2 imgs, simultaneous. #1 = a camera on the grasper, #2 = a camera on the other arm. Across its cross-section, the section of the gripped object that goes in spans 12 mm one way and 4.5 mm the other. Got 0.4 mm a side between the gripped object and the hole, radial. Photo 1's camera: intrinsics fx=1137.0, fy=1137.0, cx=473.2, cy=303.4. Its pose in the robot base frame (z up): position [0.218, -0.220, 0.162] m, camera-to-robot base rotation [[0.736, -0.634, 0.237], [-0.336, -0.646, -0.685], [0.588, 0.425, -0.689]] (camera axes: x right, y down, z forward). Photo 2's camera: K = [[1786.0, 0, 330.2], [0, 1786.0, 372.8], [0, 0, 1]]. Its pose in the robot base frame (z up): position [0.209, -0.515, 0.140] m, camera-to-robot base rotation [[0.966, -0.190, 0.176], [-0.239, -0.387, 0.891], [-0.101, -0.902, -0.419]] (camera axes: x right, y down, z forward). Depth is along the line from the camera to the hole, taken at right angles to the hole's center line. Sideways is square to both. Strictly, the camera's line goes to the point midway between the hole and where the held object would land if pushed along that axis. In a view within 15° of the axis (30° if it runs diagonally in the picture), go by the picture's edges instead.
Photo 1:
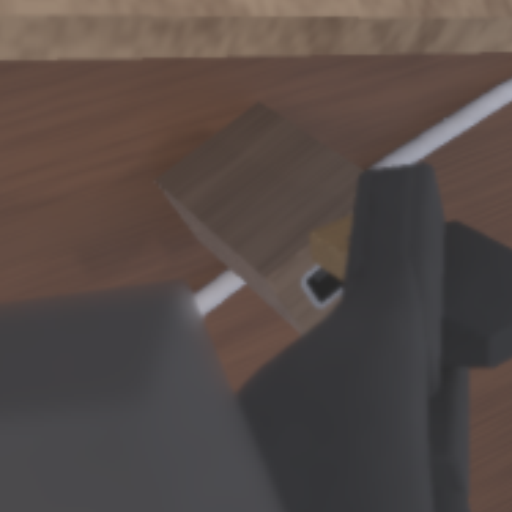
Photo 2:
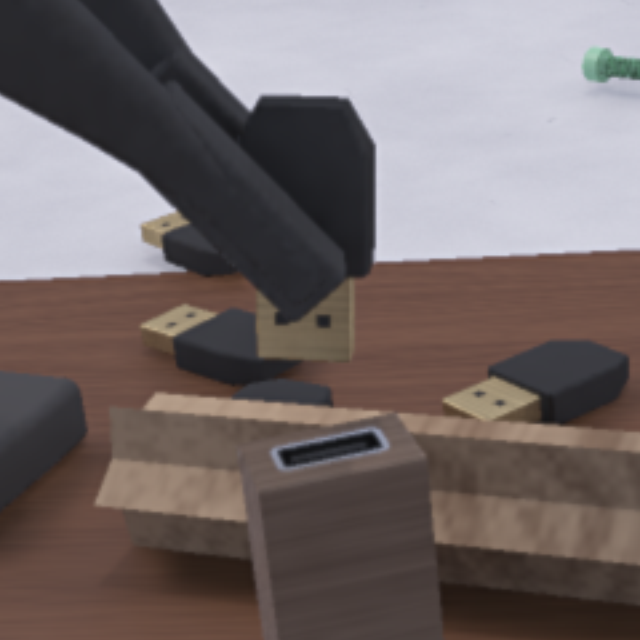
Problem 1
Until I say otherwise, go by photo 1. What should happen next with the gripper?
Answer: Swing the gripped object's tail end 4 degrees toward the bottom of the picture and 3 degrees nearer to the camera, pivoting on its leading end. Roll it 22 degrees anticlockwise, as seen from its tail end. Move the gripped object 4 mm toward the bottom of the picture and 10 mm further from the camera. Then push it straight in.
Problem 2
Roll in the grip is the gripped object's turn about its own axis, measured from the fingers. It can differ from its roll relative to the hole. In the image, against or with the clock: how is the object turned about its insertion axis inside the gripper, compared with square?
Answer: with the clock
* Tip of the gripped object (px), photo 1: (347, 230)
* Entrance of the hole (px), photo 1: (347, 264)
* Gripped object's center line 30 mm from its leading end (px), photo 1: (504, 322)
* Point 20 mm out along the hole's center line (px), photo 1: (426, 326)
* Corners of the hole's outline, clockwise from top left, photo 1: (304, 280), (373, 223), (388, 249), (320, 304)
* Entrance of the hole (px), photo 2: (329, 449)
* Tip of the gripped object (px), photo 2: (306, 353)
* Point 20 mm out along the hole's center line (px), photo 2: (312, 301)
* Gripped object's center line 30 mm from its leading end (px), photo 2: (302, 127)
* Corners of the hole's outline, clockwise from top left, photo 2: (275, 450), (373, 430), (384, 448), (284, 468)
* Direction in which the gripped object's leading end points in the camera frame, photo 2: [0.01, 0.90, 0.43]
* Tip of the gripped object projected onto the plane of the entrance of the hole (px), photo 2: (313, 412)
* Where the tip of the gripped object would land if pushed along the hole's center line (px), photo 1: (315, 207)
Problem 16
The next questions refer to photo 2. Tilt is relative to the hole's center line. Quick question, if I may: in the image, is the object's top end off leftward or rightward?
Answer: It is off 5° rightward.
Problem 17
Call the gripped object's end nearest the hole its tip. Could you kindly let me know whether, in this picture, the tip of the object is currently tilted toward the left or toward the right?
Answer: The tip is tilted toward the left.
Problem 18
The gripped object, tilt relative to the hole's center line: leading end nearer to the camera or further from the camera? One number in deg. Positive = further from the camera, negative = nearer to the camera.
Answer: 1
